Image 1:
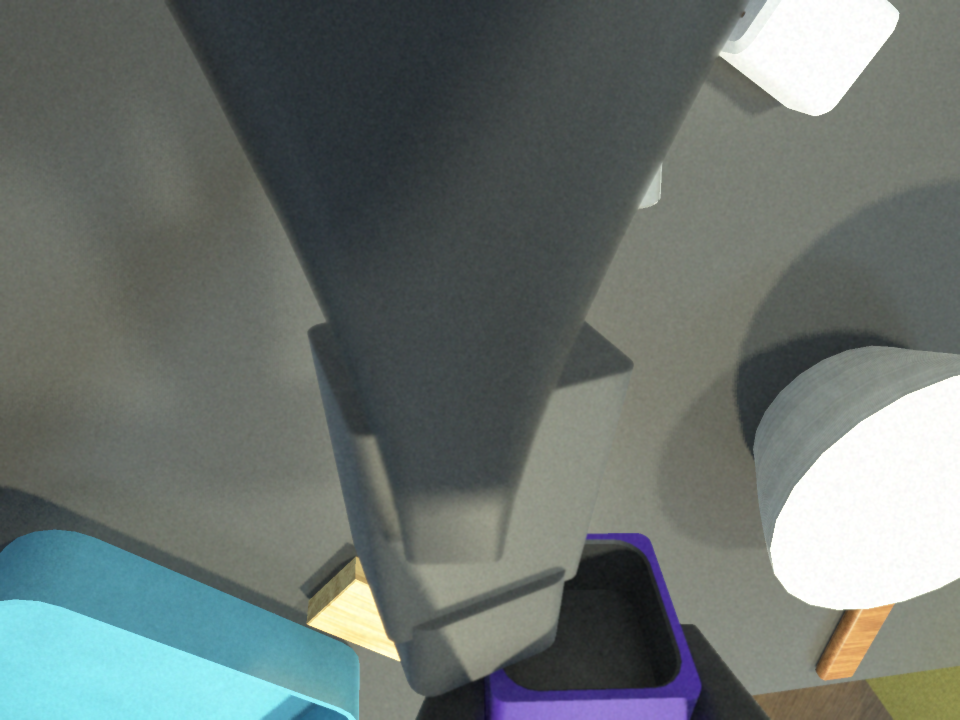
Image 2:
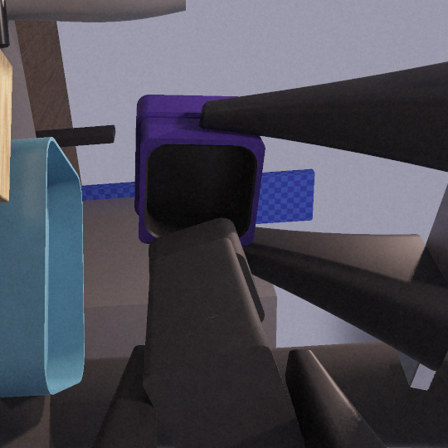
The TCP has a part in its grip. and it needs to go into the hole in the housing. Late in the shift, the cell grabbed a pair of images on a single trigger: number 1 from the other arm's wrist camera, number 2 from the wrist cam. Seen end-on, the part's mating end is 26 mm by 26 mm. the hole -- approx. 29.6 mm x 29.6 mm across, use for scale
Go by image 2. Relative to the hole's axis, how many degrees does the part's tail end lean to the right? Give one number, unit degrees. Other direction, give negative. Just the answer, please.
1
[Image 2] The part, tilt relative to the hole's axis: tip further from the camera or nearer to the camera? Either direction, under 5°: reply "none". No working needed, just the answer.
none
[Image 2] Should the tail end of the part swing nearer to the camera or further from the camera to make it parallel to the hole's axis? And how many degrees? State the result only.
0°
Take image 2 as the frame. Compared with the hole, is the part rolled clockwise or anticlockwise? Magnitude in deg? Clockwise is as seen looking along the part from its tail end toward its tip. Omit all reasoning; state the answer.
Anticlockwise, 22°
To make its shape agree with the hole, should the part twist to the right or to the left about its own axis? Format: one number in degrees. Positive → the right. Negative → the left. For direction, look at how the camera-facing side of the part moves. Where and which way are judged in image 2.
22
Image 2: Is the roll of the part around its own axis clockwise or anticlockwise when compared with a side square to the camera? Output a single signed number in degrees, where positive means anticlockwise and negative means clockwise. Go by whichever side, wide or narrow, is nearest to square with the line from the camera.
10
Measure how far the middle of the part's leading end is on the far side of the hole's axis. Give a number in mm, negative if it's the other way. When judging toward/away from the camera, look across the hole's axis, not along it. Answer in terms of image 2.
21.3
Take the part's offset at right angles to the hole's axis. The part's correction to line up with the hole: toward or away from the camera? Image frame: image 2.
Toward
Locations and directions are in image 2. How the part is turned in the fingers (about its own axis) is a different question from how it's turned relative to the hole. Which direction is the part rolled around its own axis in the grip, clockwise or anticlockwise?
Anticlockwise
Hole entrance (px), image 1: (580, 606)
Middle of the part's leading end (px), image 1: (461, 610)
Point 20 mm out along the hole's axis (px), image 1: (593, 528)
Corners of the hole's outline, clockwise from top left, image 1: (493, 543), (639, 541), (687, 683), (504, 688)
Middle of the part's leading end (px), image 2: (200, 260)
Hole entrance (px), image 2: (199, 194)
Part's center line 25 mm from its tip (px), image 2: (211, 320)
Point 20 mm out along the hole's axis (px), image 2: (207, 233)
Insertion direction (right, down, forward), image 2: [0.01, -0.41, 0.91]
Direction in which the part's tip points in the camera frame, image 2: [0.00, -0.41, 0.91]
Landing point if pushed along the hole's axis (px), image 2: (200, 257)
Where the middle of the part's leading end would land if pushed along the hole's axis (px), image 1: (461, 616)
